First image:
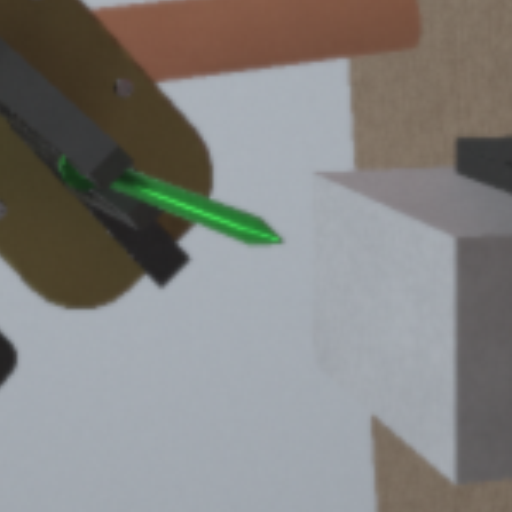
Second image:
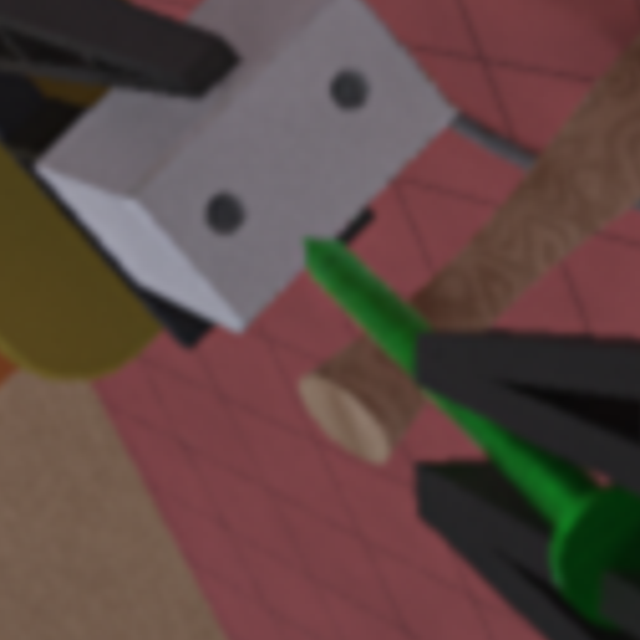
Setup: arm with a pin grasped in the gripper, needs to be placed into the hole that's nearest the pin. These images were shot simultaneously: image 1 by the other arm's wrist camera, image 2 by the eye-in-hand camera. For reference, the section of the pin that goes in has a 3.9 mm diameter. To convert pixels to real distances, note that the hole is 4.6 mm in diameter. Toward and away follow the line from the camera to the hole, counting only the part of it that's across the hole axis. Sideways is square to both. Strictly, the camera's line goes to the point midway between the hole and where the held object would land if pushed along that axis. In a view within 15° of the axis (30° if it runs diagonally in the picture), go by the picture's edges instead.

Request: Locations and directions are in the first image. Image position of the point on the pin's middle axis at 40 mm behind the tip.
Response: [134, 184]

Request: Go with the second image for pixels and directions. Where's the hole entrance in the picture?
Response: [225, 214]

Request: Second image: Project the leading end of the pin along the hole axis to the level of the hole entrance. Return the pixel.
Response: [203, 204]

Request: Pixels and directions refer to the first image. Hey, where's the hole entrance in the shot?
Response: [372, 270]

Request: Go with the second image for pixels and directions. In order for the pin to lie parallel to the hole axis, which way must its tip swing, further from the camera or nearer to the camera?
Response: nearer

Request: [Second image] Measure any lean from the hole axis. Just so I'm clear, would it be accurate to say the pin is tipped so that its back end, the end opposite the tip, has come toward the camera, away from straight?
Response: Yes

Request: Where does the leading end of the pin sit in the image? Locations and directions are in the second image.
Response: [306, 239]

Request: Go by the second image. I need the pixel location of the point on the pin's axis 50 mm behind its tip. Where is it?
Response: [558, 485]

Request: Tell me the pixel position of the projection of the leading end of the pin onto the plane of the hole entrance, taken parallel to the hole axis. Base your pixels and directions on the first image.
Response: [362, 293]

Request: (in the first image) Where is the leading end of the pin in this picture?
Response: [281, 241]

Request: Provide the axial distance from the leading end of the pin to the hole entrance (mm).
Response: 22 mm

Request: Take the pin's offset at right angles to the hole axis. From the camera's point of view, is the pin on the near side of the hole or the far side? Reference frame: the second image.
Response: The near side.

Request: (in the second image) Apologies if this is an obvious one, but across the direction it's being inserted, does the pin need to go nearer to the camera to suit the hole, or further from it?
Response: further

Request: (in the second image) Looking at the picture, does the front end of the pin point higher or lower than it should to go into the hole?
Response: higher

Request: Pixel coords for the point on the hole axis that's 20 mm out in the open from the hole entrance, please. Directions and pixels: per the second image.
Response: [317, 246]
